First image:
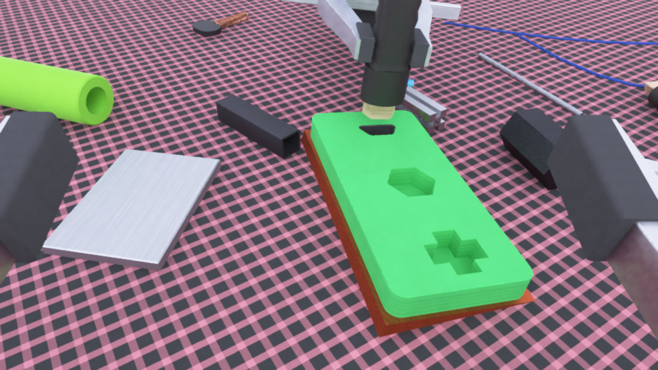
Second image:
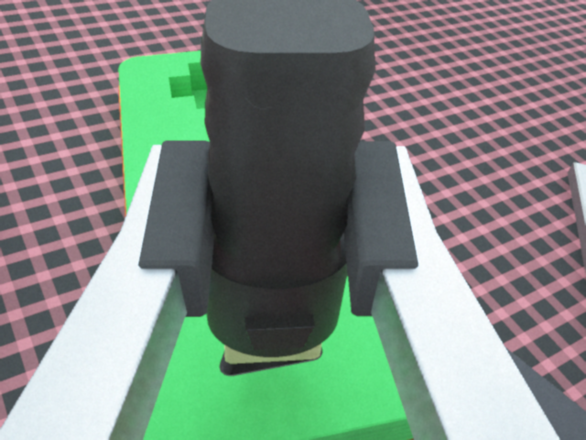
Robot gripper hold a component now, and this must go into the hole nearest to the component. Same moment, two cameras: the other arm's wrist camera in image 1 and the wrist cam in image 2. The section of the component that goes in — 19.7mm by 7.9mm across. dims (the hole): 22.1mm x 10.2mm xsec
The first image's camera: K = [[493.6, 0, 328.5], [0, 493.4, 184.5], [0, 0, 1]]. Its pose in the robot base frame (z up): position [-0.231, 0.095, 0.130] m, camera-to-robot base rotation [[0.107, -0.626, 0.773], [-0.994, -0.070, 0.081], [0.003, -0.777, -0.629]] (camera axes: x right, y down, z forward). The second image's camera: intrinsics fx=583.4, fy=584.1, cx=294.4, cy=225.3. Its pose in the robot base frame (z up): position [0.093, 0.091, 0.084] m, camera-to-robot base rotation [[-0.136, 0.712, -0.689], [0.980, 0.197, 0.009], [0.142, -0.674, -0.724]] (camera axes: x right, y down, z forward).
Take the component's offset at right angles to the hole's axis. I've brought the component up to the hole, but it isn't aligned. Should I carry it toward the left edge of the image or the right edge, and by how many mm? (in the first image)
The right edge, 2 mm

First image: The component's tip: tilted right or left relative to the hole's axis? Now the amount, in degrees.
right, 1°

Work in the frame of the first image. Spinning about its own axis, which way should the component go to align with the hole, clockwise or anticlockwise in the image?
It should go anticlockwise.

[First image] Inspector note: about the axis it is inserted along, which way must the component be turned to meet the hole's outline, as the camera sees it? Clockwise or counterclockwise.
counterclockwise

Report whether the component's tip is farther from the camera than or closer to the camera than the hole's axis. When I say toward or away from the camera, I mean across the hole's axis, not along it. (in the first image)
farther

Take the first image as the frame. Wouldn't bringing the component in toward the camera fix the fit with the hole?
Yes

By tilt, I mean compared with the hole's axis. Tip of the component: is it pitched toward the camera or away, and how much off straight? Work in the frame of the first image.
Away, 2°

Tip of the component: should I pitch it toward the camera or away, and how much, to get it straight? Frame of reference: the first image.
Toward, 2°
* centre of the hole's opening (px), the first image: (379, 129)
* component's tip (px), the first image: (379, 115)
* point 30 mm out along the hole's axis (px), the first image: (388, 84)
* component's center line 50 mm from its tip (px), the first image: (393, 34)
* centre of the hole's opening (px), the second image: (268, 345)
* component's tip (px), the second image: (271, 345)
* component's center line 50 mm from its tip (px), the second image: (281, 168)
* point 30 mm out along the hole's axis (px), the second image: (269, 264)
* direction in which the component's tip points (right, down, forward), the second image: [-0.06, 0.68, 0.73]
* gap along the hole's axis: 7 mm
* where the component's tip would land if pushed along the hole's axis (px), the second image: (271, 362)
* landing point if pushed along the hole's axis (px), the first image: (377, 126)

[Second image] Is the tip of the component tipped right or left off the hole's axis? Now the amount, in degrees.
left, 1°
